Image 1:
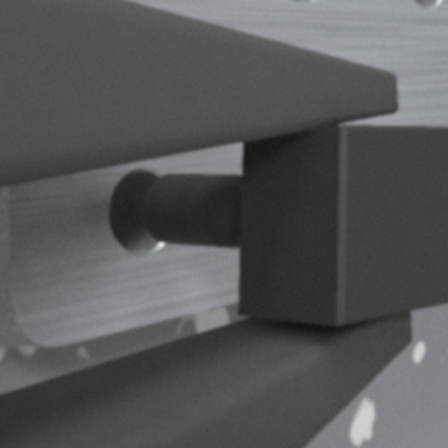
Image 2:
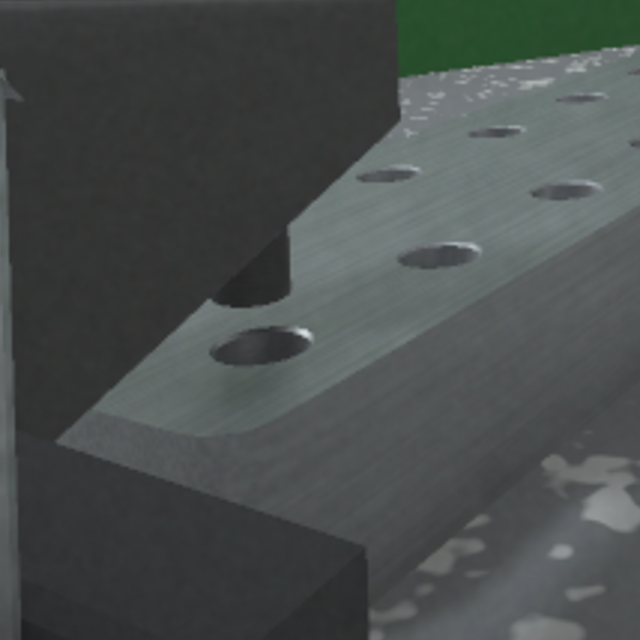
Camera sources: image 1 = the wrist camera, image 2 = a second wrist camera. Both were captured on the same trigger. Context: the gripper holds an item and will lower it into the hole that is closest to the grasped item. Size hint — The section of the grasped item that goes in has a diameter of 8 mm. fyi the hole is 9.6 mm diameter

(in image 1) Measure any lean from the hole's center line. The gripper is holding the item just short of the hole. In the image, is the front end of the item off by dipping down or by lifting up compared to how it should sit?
up
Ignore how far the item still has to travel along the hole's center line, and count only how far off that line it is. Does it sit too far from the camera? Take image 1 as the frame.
No.
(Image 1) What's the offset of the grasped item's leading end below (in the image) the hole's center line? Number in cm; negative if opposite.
0.0
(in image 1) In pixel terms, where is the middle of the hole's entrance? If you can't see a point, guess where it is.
(143, 211)
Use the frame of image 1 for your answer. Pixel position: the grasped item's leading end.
(170, 208)
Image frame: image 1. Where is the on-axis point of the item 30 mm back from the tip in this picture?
(377, 217)
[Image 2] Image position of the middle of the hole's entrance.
(262, 345)
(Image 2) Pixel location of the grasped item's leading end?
(250, 292)
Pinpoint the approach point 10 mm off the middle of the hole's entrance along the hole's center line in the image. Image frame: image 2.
(254, 242)
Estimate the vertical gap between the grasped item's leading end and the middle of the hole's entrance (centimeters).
0.5 cm
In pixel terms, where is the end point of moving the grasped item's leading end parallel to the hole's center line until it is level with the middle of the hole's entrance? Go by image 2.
(254, 347)
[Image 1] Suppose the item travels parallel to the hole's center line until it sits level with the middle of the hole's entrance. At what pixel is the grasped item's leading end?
(138, 209)
